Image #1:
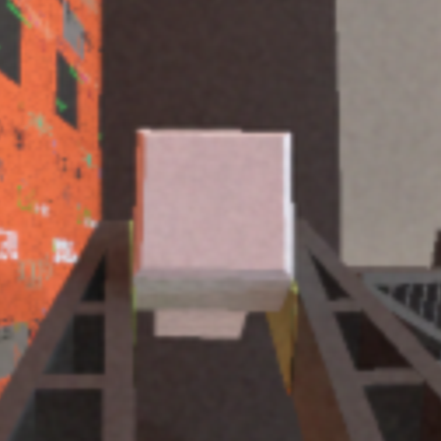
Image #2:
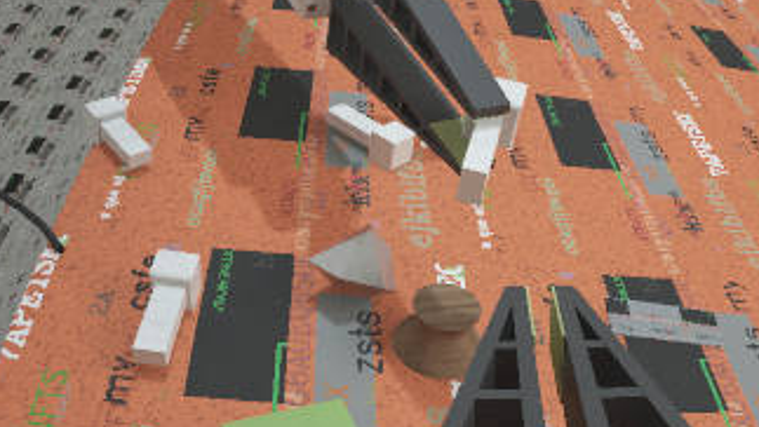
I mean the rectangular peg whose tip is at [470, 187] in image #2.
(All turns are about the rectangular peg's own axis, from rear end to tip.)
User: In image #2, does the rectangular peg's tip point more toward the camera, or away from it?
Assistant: Toward
